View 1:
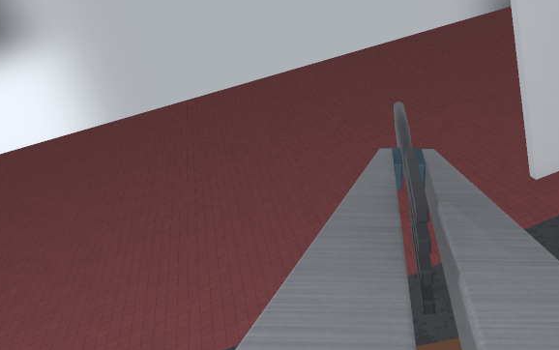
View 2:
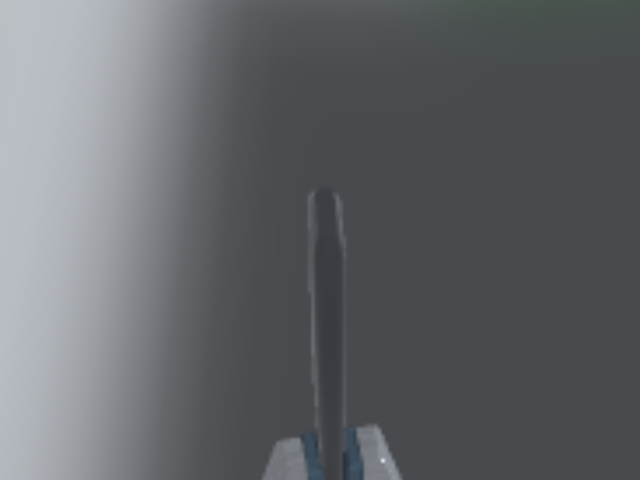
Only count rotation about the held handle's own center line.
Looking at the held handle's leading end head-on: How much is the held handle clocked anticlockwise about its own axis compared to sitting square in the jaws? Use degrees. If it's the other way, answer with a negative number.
-5
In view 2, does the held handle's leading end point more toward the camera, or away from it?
Toward
